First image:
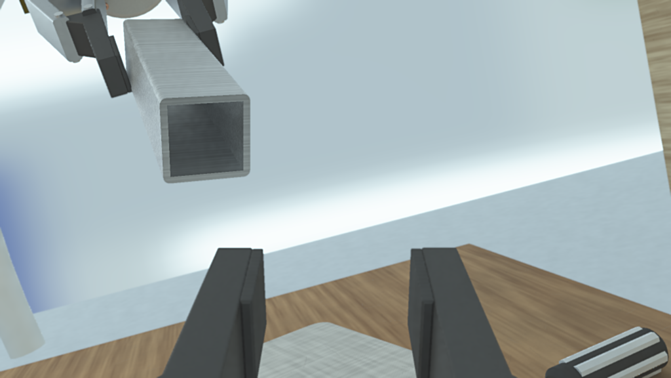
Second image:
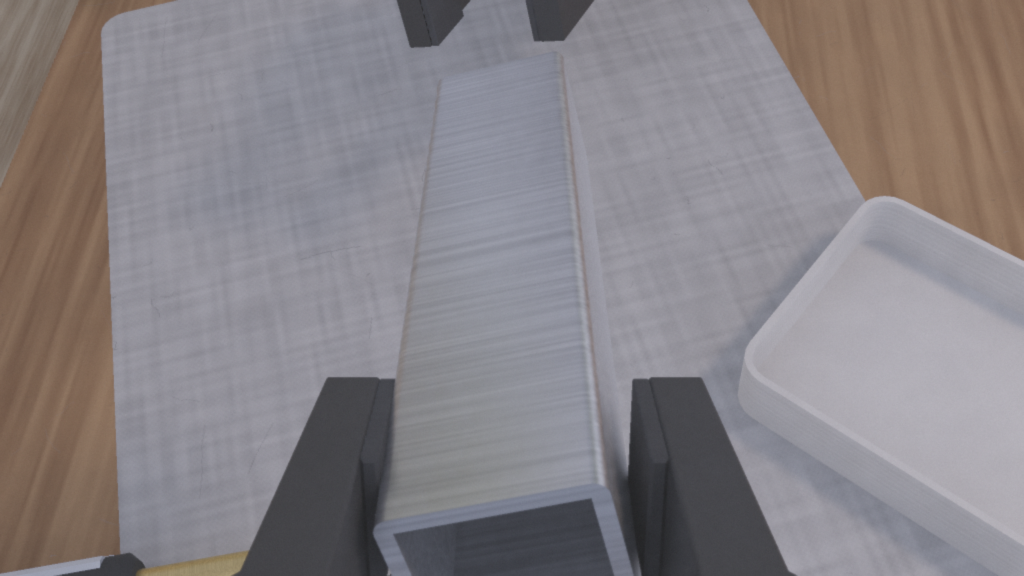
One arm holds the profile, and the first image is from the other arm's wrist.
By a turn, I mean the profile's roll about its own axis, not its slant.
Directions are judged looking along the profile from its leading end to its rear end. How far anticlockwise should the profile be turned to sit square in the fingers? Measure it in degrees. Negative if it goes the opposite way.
14
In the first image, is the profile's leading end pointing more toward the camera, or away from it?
Toward
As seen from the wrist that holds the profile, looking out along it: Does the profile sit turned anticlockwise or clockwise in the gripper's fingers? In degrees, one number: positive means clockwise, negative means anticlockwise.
-14
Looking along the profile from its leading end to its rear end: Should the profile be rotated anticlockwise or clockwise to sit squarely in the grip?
Anticlockwise
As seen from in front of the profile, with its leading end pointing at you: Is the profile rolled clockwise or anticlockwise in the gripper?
Clockwise
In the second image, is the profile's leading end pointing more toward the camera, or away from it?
Away
